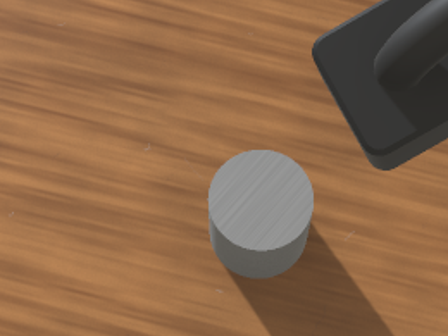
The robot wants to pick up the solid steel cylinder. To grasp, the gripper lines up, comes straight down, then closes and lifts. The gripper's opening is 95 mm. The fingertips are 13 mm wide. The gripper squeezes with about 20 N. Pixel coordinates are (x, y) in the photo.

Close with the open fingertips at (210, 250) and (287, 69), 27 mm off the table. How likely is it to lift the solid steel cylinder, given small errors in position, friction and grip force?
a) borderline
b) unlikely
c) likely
a
